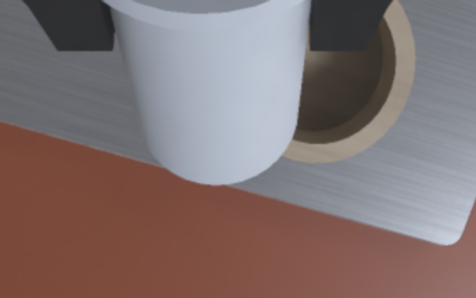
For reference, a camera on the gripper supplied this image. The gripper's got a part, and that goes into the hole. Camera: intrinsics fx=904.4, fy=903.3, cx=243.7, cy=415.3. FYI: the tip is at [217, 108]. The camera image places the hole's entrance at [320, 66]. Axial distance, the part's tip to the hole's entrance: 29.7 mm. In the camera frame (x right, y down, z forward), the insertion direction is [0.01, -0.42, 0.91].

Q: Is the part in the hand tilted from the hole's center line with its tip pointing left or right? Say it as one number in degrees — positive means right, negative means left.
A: -1

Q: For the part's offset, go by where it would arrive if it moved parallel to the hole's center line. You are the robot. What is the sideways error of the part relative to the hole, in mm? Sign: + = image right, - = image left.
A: -12.6 mm

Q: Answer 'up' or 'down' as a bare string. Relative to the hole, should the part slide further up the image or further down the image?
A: up

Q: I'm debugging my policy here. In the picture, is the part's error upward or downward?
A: Downward

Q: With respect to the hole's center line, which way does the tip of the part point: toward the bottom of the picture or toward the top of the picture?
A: down
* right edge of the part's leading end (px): [297, 109]
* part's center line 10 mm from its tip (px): [214, 55]
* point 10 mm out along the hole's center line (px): [325, 71]
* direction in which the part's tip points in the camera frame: [0.00, 0.16, 0.99]
